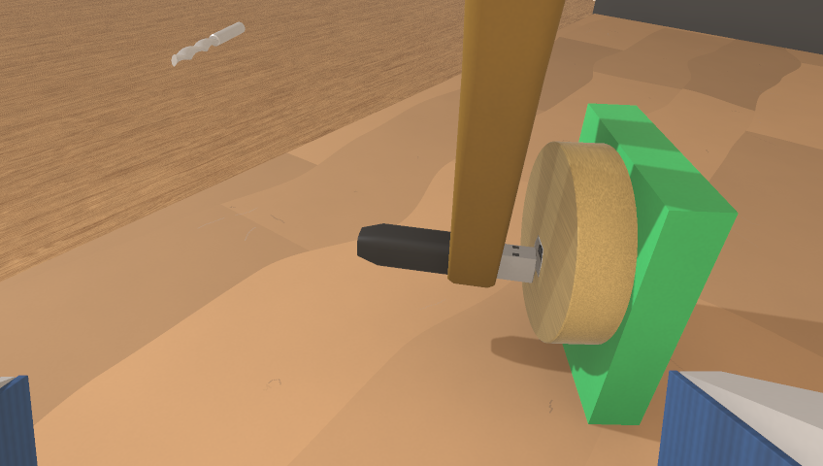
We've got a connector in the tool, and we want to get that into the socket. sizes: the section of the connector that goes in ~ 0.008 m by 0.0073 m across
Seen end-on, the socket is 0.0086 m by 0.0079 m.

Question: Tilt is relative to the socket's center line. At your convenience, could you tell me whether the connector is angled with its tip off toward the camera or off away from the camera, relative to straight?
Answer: Toward

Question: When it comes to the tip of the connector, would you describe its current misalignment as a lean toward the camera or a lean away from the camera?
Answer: Toward

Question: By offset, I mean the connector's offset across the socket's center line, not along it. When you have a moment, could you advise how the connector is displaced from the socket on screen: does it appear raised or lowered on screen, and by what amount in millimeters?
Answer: Lowered, 2.6 mm

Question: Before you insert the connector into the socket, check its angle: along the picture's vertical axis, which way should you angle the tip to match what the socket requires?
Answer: Up

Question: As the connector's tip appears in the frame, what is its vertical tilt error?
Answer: Tip tilted down
